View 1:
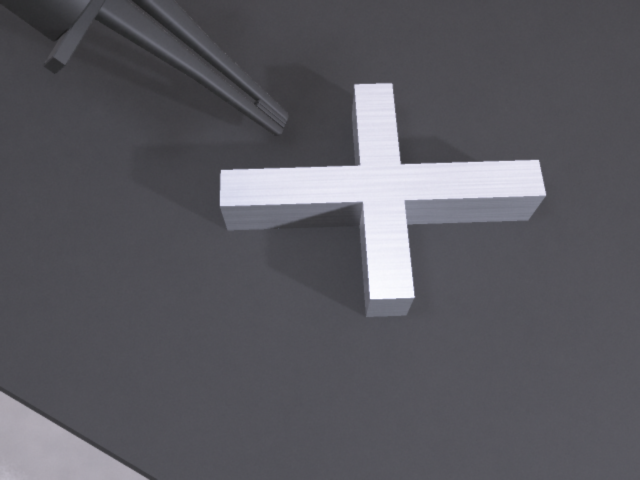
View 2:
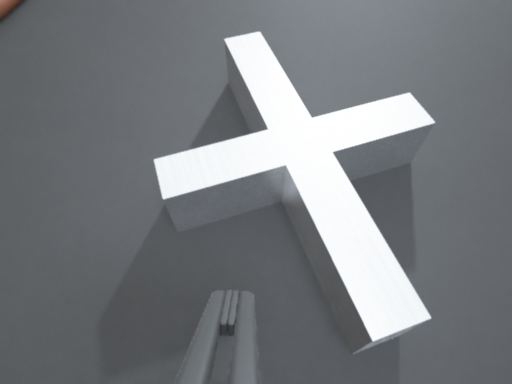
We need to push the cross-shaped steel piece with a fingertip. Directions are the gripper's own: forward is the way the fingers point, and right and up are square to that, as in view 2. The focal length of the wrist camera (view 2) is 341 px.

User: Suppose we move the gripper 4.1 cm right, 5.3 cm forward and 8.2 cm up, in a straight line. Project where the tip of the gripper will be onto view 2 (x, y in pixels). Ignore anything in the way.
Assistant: (330, 75)

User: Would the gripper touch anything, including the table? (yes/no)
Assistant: yes

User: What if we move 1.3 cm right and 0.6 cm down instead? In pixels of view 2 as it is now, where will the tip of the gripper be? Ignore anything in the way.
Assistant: (268, 310)

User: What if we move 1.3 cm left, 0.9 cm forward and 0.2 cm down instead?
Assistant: (202, 286)

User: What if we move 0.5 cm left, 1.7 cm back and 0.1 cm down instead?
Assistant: (212, 328)
